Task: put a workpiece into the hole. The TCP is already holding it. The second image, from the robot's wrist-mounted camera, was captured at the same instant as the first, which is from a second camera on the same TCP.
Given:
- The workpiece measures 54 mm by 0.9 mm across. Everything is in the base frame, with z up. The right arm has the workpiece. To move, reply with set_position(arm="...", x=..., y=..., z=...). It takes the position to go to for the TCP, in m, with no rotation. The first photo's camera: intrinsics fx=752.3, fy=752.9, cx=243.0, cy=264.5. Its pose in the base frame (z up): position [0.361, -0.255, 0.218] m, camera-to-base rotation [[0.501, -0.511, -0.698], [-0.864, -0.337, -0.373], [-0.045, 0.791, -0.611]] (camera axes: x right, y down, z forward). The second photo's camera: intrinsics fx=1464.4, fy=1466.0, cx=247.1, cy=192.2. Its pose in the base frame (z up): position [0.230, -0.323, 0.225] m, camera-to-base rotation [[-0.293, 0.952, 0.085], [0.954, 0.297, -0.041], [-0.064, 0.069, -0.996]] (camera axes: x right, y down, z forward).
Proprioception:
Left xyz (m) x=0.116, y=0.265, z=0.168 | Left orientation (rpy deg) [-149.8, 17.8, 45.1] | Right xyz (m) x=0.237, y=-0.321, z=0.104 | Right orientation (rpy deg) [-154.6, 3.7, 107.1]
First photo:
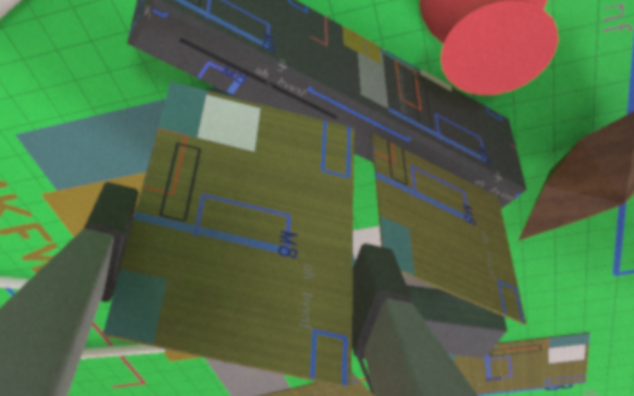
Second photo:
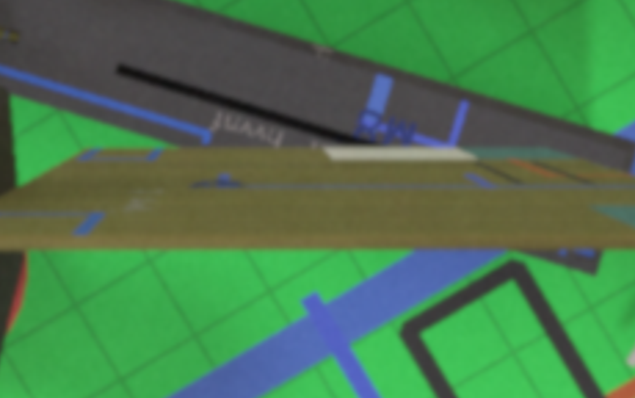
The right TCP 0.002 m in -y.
set_position(arm="right", x=0.237, y=-0.323, z=0.104)
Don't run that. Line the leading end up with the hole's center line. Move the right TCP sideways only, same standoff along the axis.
set_position(arm="right", x=0.235, y=-0.321, z=0.104)
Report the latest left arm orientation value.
[-149.8, 17.8, 45.1]
